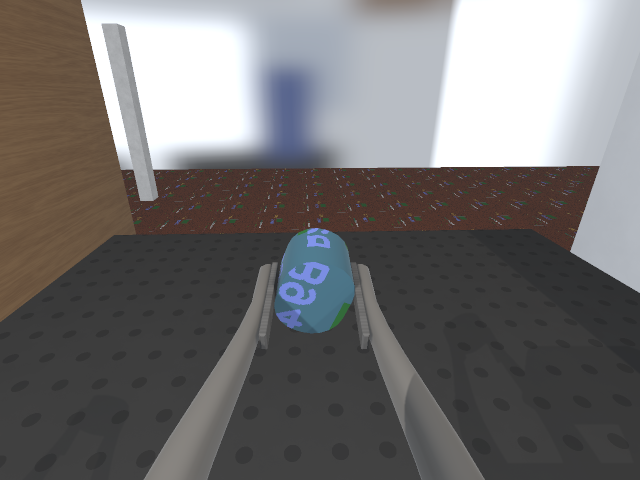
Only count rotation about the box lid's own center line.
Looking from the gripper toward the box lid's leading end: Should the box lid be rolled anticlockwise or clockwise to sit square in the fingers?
anticlockwise
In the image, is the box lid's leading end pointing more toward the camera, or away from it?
away
